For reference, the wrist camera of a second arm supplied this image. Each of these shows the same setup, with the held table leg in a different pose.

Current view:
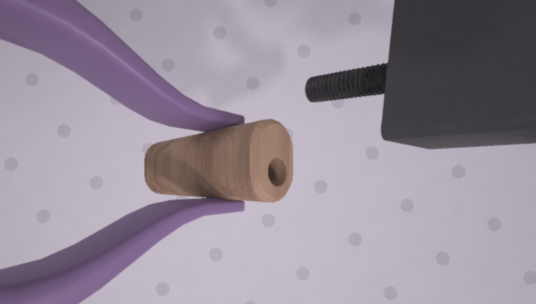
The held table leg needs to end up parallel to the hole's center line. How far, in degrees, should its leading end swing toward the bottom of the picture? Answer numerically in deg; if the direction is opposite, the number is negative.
6
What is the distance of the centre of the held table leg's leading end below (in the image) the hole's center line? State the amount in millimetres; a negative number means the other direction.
-19
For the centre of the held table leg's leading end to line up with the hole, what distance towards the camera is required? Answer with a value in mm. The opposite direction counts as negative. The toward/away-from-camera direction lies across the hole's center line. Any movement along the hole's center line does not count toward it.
4
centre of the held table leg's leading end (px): (311, 89)

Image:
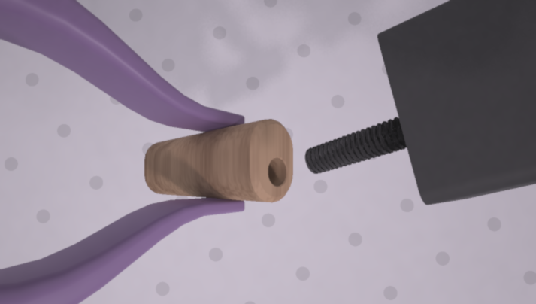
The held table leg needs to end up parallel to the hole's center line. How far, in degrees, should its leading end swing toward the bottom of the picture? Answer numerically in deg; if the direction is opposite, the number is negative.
-13
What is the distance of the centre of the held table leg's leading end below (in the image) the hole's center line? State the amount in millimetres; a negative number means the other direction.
-2
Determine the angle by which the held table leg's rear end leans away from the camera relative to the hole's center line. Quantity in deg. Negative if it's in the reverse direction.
2
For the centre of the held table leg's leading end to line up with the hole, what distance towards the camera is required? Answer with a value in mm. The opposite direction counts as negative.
-3
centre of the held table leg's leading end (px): (312, 161)

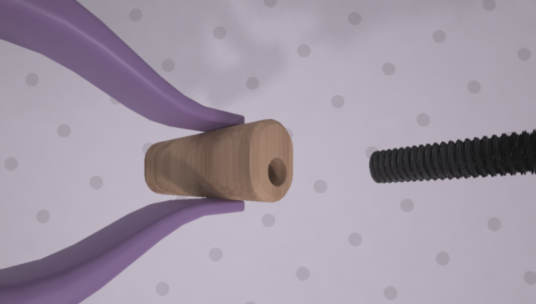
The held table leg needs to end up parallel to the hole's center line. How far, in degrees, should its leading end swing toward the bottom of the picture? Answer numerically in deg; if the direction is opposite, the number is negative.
-4
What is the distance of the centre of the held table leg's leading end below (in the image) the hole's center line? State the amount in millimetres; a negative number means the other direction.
0
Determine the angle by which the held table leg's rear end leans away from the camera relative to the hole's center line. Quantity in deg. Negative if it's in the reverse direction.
-1
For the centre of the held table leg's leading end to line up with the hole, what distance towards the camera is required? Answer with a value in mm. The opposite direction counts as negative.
-5
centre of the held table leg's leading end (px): (376, 167)

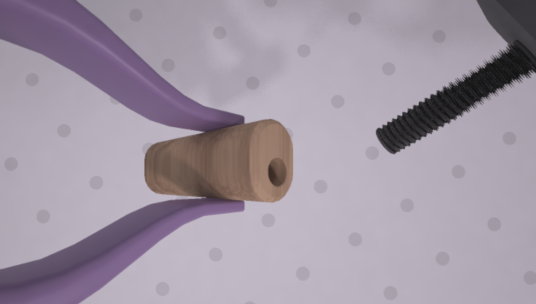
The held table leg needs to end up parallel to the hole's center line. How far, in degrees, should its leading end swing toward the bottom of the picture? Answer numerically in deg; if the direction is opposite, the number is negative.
-28
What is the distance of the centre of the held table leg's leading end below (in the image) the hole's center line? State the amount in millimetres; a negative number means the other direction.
-5
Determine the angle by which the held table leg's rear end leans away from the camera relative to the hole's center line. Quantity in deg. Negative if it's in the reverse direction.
4
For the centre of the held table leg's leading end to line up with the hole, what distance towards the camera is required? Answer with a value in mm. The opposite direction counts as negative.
1
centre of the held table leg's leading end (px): (385, 141)

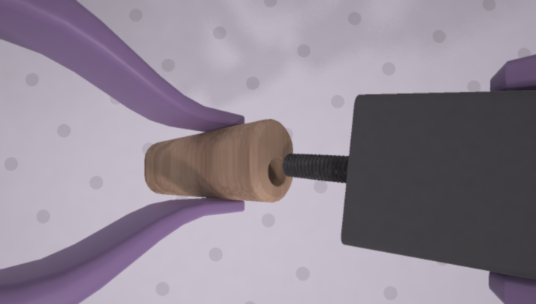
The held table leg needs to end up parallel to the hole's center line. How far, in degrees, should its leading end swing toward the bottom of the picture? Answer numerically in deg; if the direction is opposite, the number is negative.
6
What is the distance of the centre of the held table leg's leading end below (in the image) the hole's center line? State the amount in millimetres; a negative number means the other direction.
-2
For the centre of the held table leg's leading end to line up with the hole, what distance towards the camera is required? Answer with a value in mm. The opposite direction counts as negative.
0
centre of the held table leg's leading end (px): (289, 165)

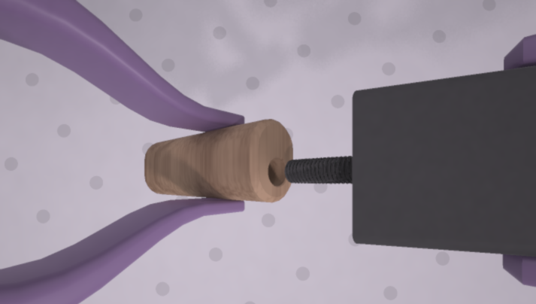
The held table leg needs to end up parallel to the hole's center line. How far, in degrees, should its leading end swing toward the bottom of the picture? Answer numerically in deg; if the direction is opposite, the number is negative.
0
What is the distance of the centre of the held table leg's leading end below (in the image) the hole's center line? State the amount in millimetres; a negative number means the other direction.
0
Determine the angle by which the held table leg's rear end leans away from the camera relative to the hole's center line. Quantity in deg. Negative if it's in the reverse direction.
0
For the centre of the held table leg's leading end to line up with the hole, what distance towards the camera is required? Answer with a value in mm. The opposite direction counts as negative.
0
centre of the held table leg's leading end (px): (291, 171)

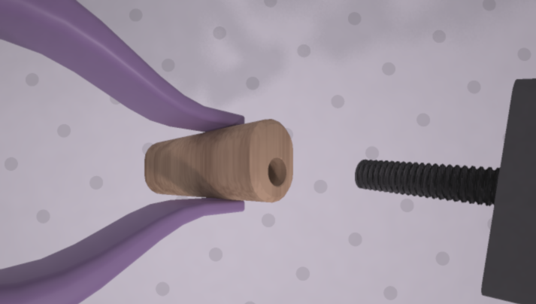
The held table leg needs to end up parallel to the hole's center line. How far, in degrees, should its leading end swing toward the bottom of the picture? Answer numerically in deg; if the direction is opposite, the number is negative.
7
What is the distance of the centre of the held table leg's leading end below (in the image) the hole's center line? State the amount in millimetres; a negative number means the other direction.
1
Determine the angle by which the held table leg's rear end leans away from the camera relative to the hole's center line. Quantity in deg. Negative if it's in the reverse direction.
-1
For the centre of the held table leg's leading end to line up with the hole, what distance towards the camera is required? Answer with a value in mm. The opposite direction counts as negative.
-1
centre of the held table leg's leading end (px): (361, 174)

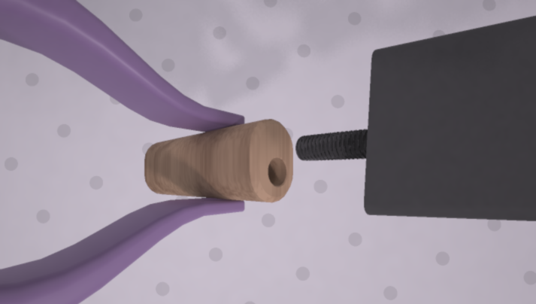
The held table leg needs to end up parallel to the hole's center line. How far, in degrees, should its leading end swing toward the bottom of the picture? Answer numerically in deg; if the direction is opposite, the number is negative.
1
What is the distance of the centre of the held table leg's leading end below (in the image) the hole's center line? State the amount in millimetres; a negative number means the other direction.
-5
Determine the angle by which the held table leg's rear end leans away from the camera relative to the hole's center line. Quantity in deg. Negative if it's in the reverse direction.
-3
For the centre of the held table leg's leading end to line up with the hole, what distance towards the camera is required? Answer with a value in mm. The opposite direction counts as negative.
0
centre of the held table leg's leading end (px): (303, 148)
